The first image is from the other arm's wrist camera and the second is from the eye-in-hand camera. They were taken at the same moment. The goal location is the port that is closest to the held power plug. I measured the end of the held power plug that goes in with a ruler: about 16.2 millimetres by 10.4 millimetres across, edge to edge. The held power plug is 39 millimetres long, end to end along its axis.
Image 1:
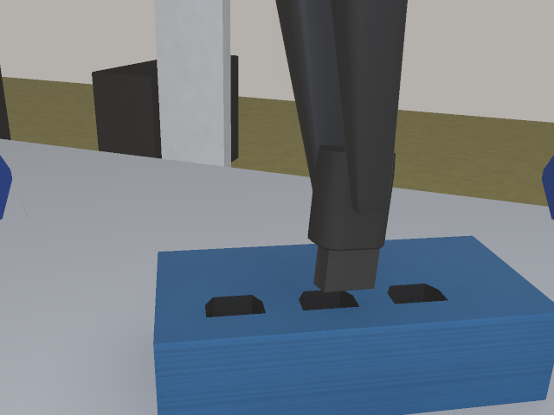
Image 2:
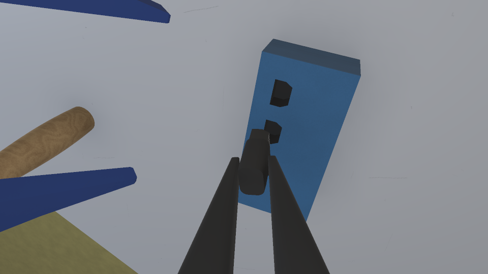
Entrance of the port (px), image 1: (326, 299)
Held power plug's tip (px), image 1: (340, 284)
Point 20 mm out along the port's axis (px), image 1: (330, 237)
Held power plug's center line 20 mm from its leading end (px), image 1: (348, 216)
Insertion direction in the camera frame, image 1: [-0.02, 0.94, 0.35]
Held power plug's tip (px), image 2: (261, 139)
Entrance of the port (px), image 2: (271, 132)
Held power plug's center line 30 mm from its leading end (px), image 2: (253, 171)
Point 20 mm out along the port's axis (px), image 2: (264, 148)
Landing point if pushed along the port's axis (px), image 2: (264, 133)
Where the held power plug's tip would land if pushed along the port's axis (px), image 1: (338, 306)
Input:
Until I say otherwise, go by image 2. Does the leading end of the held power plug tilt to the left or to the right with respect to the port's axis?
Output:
Left
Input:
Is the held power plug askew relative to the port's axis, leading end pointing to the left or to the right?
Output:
Left
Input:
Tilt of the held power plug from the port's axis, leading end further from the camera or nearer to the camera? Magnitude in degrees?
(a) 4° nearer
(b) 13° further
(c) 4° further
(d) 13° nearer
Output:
a
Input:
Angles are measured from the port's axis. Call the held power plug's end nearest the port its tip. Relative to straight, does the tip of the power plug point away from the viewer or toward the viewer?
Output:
toward
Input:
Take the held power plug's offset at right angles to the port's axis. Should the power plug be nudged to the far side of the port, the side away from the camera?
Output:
No
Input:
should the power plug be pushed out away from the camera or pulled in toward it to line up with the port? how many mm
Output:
pulled in toward the camera, 3.1 mm
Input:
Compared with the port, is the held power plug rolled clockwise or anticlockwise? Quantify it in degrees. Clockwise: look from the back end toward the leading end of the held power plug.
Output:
Anticlockwise, 14°
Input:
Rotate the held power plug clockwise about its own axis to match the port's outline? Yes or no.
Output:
Yes
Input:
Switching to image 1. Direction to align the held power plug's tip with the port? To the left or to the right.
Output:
Left
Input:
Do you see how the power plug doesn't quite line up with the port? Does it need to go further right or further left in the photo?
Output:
It needs to go further left.
